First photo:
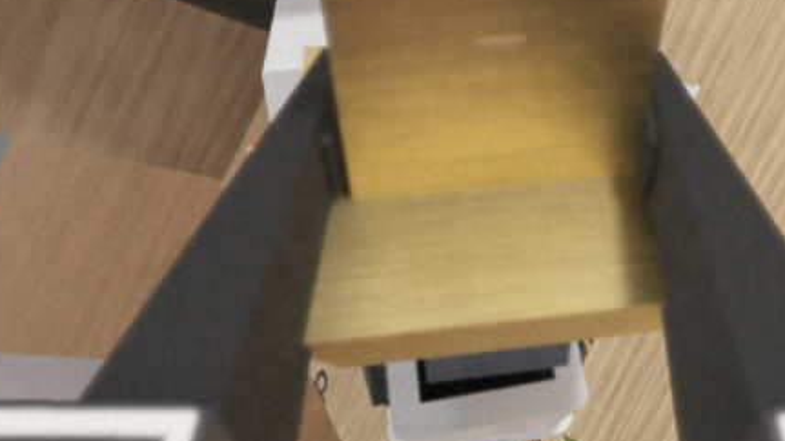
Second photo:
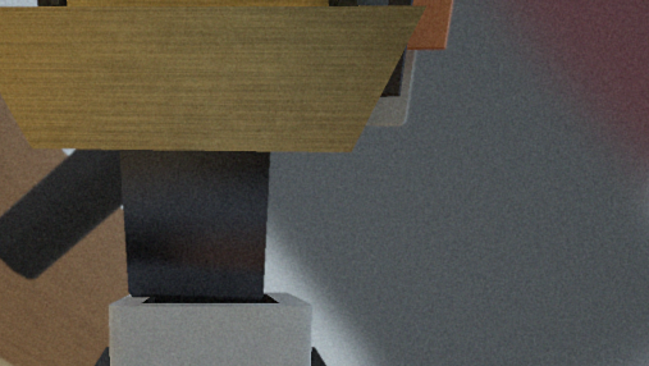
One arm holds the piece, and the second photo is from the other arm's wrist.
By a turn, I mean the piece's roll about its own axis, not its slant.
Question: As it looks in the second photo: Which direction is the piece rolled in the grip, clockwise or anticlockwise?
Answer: Anticlockwise

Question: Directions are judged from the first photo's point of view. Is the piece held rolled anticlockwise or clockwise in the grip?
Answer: Anticlockwise
